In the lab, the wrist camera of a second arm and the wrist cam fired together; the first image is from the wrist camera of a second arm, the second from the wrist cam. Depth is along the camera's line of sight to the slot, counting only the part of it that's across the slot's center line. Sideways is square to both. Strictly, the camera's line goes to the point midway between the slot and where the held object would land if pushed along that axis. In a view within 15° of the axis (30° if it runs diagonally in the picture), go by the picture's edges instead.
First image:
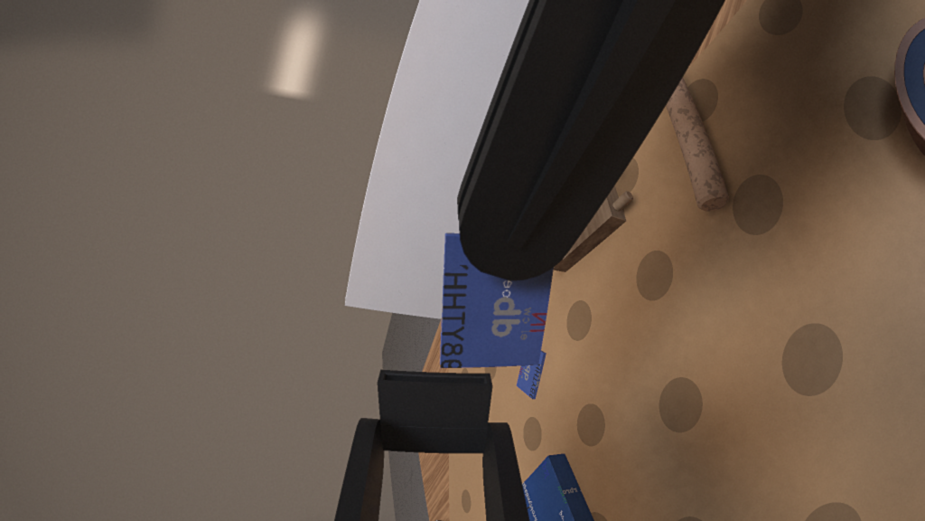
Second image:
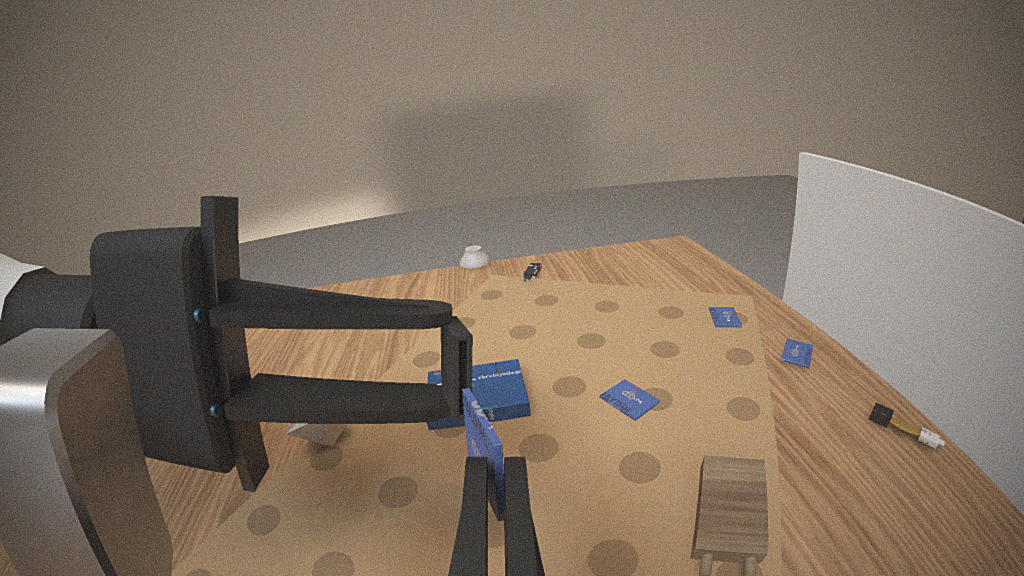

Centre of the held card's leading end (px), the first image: (489, 365)
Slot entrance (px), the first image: (435, 378)
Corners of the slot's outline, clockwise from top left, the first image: (385, 373), (484, 376), (485, 382), (384, 379)
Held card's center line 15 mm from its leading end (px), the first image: (495, 309)
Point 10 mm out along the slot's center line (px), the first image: (436, 343)
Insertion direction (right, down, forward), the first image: [-0.05, 0.96, 0.27]
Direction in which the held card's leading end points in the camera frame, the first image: [-0.05, 0.96, 0.27]
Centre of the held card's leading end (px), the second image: (468, 423)
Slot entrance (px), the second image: (463, 379)
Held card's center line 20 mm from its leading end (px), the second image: (486, 459)
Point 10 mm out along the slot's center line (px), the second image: (471, 393)
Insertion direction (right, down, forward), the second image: [-0.32, -0.15, 0.93]
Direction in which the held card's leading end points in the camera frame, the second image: [-0.32, -0.15, 0.93]
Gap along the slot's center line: 4.0 mm
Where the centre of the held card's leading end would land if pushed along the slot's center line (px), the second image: (465, 417)
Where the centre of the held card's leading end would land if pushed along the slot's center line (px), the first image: (488, 378)
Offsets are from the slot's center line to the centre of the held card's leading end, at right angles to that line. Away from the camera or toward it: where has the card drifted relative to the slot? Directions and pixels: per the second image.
Away from it
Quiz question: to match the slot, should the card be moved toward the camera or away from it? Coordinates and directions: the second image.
Toward it
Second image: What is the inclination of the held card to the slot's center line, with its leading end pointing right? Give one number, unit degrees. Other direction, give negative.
0.0
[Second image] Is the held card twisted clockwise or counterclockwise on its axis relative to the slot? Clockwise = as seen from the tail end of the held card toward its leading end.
Counterclockwise
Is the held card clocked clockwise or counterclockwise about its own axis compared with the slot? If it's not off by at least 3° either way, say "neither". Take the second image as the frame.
Counterclockwise
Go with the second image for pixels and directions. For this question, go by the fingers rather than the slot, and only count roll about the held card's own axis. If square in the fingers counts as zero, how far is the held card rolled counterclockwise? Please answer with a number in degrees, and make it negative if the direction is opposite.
2.7
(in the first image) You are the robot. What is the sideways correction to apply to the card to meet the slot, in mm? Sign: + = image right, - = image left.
-13.0 mm
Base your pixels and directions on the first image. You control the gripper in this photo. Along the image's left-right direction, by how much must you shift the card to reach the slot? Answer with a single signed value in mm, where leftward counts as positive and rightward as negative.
+13.0 mm
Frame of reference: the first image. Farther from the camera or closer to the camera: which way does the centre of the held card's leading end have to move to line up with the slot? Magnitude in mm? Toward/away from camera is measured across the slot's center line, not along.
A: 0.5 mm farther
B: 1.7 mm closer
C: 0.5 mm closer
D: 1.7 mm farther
B
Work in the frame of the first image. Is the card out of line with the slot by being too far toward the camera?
No
